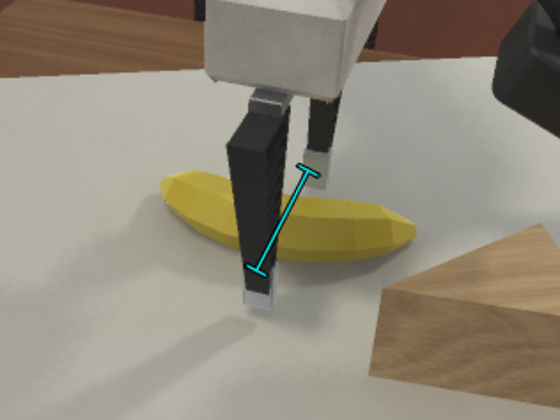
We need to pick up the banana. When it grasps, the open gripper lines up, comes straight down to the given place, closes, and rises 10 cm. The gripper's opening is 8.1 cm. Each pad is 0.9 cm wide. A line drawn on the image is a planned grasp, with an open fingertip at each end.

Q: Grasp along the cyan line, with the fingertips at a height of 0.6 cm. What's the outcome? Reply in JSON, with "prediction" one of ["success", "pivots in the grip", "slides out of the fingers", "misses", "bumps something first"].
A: {"prediction": "success"}
